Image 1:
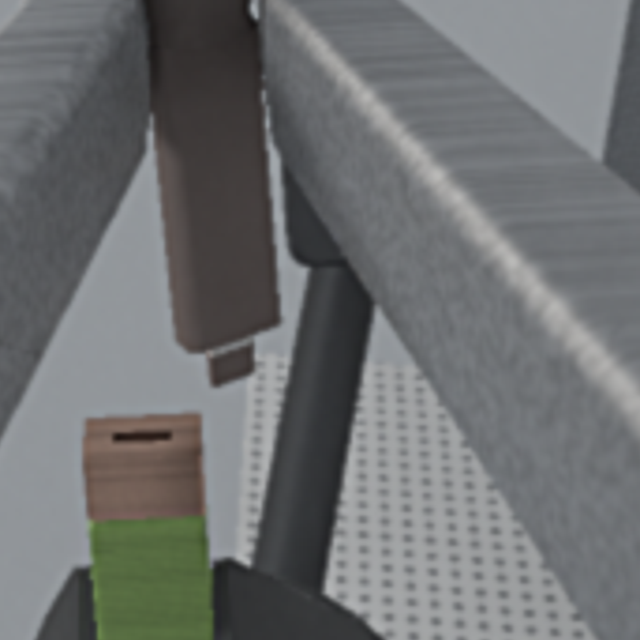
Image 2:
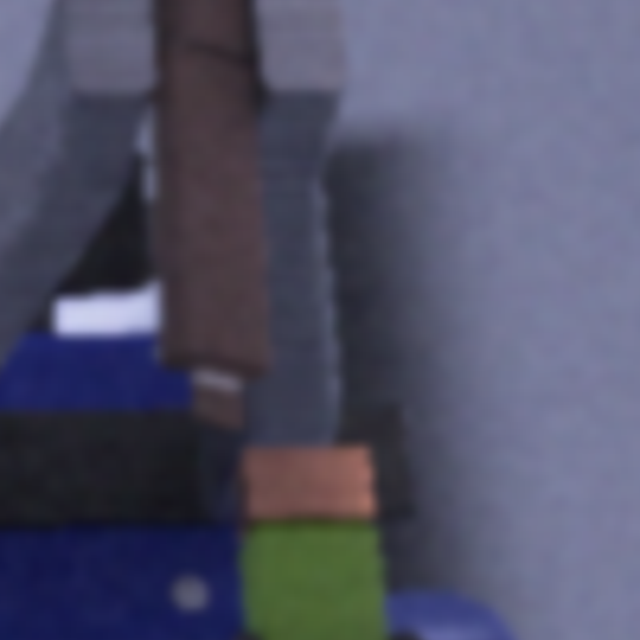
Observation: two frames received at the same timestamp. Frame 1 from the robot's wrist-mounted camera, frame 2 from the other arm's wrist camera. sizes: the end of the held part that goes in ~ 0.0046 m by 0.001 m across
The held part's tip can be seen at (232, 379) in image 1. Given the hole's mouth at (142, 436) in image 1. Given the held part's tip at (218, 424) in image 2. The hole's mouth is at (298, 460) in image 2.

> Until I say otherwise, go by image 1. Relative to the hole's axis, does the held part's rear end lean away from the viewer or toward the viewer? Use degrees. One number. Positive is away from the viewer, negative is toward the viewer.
0
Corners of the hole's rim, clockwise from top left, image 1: (112, 432), (172, 430), (172, 440), (112, 443)
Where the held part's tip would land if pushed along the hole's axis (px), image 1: (233, 386)
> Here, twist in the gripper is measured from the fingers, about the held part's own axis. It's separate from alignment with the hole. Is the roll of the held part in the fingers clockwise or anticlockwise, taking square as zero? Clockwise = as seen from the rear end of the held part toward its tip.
Anticlockwise
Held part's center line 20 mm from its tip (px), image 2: (208, 209)
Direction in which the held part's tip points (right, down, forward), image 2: [-0.01, 0.94, -0.33]
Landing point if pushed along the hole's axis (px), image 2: (219, 433)
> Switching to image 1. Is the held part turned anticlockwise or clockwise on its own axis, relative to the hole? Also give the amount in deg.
Can't tell exactly from this view: somewhere between 11° anticlockwise and 40° anticlockwise. A closer look or another angle would help.
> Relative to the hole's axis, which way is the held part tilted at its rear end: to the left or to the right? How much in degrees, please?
2° left
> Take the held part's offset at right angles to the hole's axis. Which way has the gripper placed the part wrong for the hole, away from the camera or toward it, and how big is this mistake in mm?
Away from the camera, 7.2 mm.
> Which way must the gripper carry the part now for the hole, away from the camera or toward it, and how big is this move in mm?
Toward the camera, 7.2 mm.
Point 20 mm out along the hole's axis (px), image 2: (278, 252)
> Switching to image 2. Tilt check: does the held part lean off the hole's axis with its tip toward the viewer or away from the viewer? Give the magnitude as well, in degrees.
1° toward
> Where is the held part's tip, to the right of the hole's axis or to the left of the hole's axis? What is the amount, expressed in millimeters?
6.5 mm left
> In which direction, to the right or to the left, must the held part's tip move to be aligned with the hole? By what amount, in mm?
6.5 mm right
